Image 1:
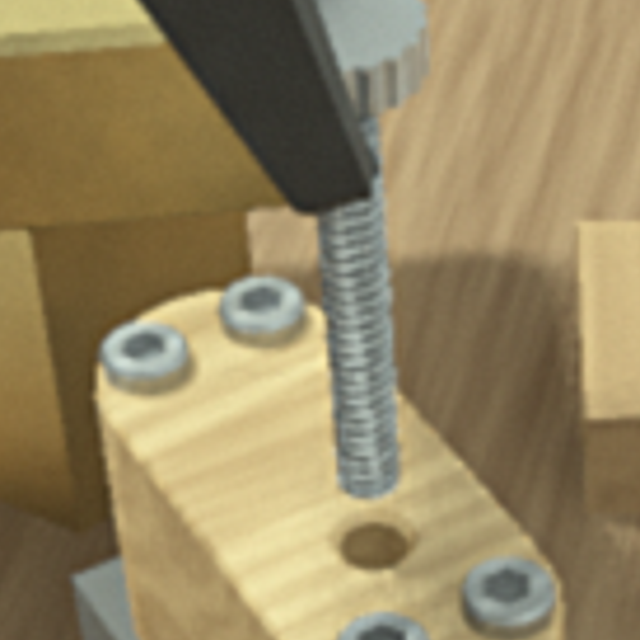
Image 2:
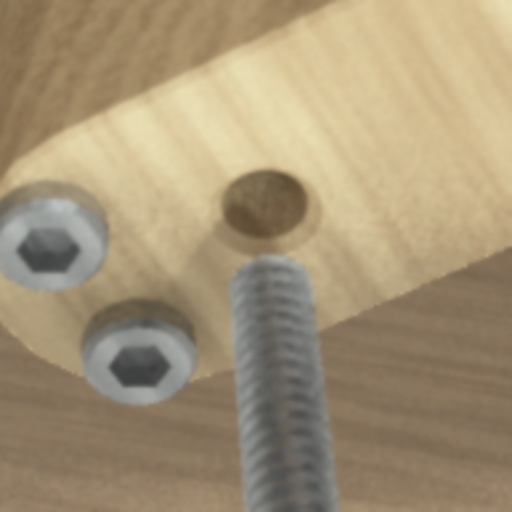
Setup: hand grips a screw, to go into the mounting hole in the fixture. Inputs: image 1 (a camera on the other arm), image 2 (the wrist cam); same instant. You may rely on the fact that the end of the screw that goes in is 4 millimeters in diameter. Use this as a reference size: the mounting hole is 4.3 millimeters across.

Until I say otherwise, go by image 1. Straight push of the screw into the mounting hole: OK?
Yes. It's lined up and straight, so push it straight in.
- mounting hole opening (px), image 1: (373, 539)
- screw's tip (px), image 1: (368, 480)
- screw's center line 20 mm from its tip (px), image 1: (350, 217)
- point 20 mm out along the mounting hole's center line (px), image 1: (355, 287)
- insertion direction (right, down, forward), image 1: [0.02, 0.70, 0.72]
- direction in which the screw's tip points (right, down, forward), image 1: [0.02, 0.70, 0.72]
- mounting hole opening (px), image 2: (265, 213)
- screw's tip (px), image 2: (270, 283)
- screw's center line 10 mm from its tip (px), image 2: (285, 442)
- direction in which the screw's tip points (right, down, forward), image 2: [-0.02, -0.48, 0.87]
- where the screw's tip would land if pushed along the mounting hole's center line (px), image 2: (263, 213)
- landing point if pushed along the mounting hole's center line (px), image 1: (373, 540)
